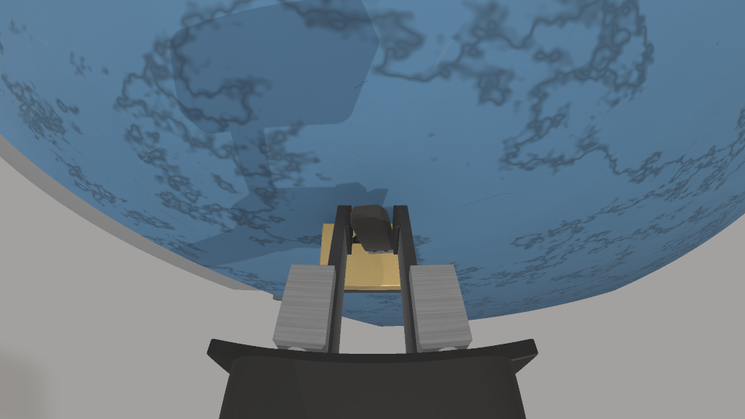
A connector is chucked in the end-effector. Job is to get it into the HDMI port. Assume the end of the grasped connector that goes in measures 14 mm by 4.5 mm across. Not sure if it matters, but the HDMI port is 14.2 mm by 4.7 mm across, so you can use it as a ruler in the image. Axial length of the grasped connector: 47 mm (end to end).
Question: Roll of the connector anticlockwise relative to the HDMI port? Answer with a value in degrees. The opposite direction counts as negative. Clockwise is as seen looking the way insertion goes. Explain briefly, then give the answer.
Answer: Across its tip, its midline runs from (369,250) to (393,249)
Matched to the HDMI port, that would run from (369,250) to (393,249)
So it's rolled about 0°
So: 0
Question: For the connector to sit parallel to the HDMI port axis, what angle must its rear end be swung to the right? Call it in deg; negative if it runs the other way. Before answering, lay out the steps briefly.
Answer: Tip at (381,249)
30 mm back along its center line: (372,228)
If it were straight, that would be at (383,227)
The difference has a component of 10.5 px to the left
At about 2.17 px/mm, that's 10.5 / 2.17 = 4.8 mm
Its rear end leans asin(4.8 / 30) = 9° that way, so its tip points to the right
So: 9
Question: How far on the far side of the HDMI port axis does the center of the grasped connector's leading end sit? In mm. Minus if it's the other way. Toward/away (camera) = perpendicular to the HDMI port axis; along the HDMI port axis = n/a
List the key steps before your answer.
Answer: Tip at (381,249), HDMI port at (364,239)
Gap along the axis ≈ 8.9 mm
Pushed straight in, it lands at (380,255)
Its miss has a component of 15.7 px nearer to the camera
Scale that way ≈ 1.56 px/mm
Offset = 15.7 / 1.56 = 10.1 mm
So: -10.1
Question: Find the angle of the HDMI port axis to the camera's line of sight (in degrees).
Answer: 22
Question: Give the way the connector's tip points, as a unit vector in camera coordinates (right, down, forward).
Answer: [0.16, 0.47, 0.87]
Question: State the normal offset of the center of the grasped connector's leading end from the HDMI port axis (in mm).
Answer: 14.0
